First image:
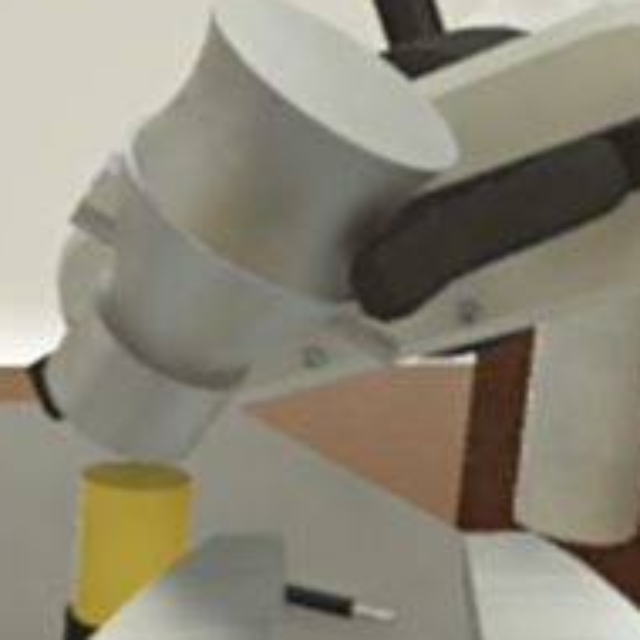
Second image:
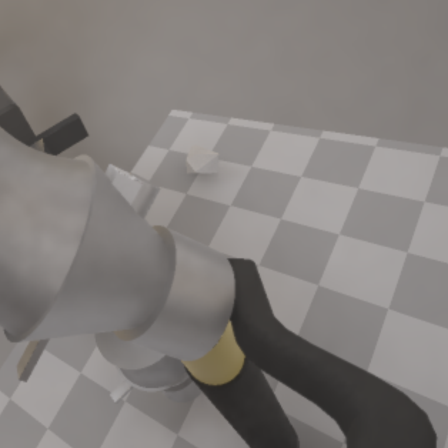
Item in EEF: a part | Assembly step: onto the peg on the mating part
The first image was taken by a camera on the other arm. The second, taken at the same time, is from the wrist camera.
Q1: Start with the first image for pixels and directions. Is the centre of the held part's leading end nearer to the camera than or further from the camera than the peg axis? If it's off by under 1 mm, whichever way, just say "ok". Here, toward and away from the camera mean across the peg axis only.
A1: Further
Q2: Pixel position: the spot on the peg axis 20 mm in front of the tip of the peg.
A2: [146, 351]
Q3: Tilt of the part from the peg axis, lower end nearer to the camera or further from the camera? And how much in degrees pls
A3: Further, 26°
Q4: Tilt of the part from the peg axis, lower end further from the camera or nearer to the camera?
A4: Further
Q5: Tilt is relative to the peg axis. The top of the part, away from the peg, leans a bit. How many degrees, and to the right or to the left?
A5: 24° to the right
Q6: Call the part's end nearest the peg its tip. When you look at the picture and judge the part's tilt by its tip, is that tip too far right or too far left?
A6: The tip is too far left.
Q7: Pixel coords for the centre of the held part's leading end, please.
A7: [124, 400]
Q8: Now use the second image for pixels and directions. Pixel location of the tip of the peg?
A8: [192, 322]
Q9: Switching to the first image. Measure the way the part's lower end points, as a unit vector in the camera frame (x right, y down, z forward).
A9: [-0.53, 0.71, 0.46]
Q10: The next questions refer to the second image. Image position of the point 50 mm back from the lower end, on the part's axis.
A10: [6, 227]
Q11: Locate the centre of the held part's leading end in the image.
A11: [196, 303]
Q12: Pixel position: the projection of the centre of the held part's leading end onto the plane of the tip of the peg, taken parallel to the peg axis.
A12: [208, 322]
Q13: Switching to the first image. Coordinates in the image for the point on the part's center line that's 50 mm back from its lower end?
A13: [287, 155]
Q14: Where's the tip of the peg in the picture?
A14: [137, 475]
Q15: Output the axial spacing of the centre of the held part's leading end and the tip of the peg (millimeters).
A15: 11.3 mm
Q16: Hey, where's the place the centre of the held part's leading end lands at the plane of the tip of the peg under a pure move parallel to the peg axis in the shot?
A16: [119, 469]
